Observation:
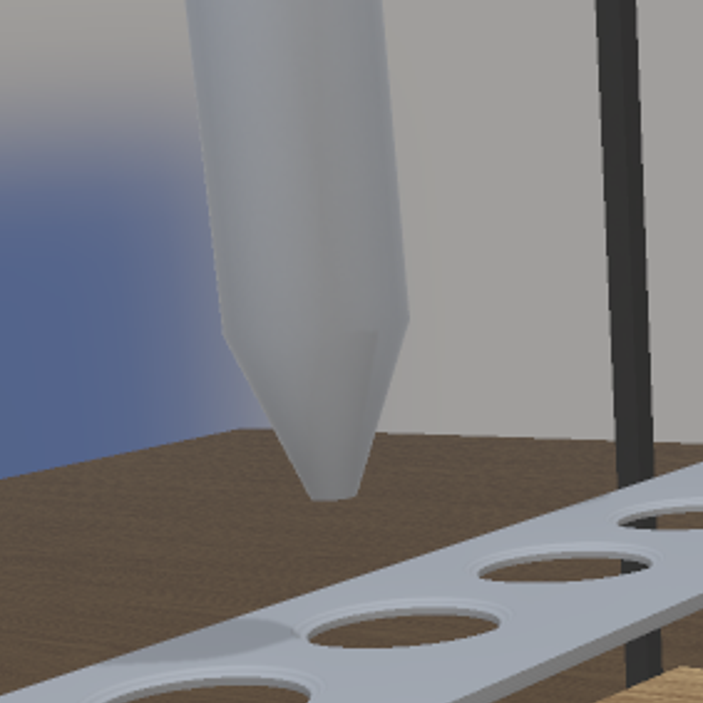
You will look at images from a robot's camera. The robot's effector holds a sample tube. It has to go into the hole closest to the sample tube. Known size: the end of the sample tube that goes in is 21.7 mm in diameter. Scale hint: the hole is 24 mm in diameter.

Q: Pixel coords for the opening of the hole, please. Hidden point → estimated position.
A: (402, 621)
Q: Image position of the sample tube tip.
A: (333, 497)
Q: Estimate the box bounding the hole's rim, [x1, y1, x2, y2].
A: [305, 599, 499, 644]
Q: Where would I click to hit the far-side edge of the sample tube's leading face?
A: (333, 493)
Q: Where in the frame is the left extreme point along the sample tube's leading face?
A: (311, 499)
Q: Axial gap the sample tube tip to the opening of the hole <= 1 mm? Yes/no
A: no
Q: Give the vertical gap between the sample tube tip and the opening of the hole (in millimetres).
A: 16 mm
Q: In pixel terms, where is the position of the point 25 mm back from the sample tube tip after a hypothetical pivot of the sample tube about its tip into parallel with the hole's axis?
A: (313, 278)
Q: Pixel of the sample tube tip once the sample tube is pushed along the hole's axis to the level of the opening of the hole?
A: (346, 631)
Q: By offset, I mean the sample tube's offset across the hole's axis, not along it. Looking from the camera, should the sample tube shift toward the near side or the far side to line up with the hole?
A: Far side
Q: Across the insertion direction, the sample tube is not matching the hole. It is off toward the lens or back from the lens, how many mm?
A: Toward the lens, 3 mm.
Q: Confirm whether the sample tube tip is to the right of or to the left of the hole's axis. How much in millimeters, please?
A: left, 7 mm
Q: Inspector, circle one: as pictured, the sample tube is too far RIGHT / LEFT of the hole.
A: Left
